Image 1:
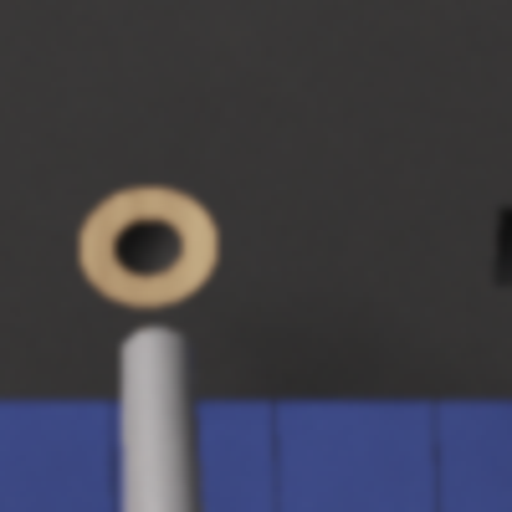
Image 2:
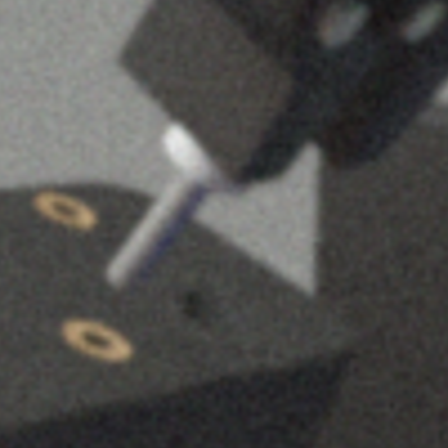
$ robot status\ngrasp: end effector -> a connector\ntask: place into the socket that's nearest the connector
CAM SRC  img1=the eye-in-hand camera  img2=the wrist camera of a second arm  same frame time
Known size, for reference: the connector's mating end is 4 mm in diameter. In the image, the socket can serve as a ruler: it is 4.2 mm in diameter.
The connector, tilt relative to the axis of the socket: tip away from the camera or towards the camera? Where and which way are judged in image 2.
Away

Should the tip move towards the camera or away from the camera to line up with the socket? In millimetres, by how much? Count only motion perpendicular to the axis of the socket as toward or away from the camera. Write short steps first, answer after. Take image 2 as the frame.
Image 2: tip at (120, 283), socket at (97, 340)
Image 1: tip at (157, 343), socket at (148, 247)
Let g be the gap along the axis, d the offset away from image 2's camera, and s the offset to the right in image 2
s ≈ 0.0 mm
In image 2 it looks 6.8 mm out along the axis: 0.93 g + 0.38 d = 6.8
In image 1 it looks 0.0 mm across the axis (right is positive): 0.91 d + 0.41 s = 0.0
Solving: g = 7.3 mm, d = 0.0 mm
Answer: 0.0 mm

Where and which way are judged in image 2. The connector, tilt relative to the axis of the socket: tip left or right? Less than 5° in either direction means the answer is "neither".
Left
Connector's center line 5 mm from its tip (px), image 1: (161, 432)
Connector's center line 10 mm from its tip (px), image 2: (169, 218)
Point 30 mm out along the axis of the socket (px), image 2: (197, 100)
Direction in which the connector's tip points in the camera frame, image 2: [-0.55, 0.70, 0.46]
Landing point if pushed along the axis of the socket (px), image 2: (97, 340)
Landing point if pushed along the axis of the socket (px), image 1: (149, 247)

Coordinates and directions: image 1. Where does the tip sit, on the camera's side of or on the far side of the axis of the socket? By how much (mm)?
0.0 mm

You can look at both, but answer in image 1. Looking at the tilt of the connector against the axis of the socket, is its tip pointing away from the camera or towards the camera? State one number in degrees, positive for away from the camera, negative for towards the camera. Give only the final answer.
-14
